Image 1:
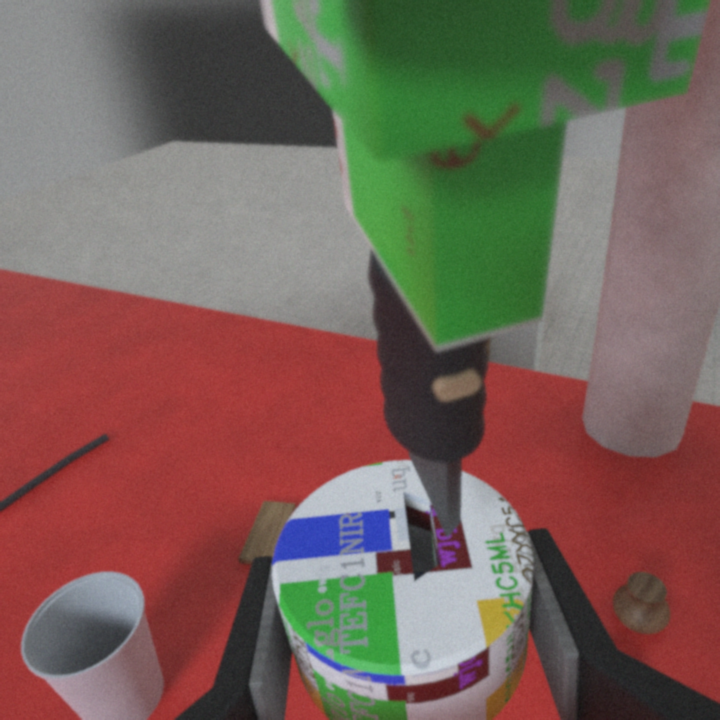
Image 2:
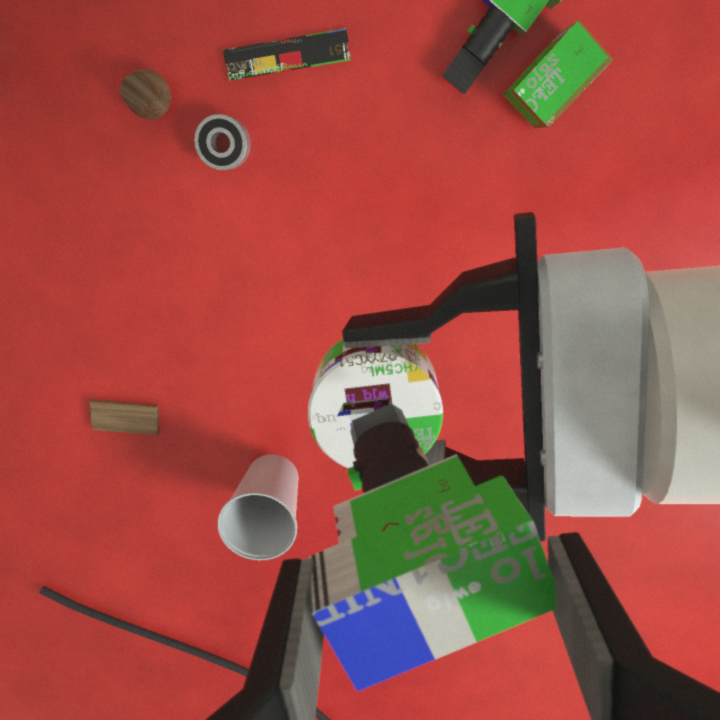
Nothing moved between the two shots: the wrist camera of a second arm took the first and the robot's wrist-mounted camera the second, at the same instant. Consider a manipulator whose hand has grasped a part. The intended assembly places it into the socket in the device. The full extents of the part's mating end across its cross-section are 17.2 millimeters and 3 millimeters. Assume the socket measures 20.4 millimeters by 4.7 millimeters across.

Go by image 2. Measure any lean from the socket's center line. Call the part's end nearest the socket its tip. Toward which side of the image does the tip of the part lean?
Left
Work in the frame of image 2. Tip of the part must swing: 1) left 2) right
2
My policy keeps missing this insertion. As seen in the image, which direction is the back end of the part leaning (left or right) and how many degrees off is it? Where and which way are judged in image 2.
Right, 9.2 degrees
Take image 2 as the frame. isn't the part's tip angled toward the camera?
no
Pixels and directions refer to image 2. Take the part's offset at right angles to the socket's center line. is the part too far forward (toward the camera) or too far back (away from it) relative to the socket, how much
too far forward, 3.1 mm
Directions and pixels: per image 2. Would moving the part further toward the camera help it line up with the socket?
No
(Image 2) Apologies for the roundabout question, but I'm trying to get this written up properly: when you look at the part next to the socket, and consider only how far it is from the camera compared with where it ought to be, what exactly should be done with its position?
Move it farther from the camera
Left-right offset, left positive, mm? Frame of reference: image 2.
-2.6 mm
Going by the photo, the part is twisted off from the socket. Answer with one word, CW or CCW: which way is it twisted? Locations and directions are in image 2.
CCW
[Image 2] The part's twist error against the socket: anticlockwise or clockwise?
The twist error is anticlockwise.
